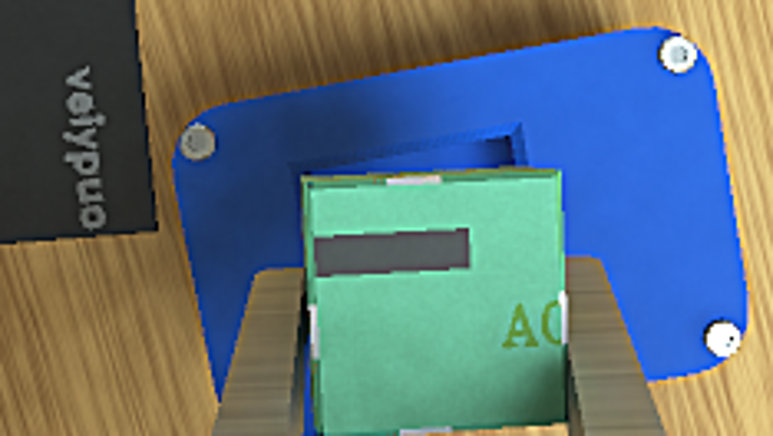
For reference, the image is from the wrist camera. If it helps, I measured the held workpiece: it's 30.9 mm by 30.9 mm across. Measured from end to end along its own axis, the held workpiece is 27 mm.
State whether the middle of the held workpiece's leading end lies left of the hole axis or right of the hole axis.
left
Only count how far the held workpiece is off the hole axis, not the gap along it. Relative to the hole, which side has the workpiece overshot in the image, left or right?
Left
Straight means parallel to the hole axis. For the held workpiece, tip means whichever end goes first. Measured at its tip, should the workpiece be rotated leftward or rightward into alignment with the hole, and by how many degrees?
Rightward, 7°
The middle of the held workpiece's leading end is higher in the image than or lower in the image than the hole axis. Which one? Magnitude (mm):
1 mm higher
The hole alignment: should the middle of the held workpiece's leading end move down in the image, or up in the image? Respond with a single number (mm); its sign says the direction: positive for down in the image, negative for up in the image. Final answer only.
1
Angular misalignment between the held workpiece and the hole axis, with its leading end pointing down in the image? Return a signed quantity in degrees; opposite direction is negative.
3
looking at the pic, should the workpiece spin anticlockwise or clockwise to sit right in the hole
anticlockwise
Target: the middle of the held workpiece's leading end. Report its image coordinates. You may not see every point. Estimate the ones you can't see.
x=414, y=281
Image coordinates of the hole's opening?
x=425, y=257
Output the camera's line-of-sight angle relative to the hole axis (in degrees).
8
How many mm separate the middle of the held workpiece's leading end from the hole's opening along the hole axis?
Unclear from nearly end-on: roughly 22 to 43 mm. A side view would help.
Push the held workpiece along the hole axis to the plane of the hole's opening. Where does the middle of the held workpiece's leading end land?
x=415, y=251
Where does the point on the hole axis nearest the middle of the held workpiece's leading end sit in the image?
x=426, y=288
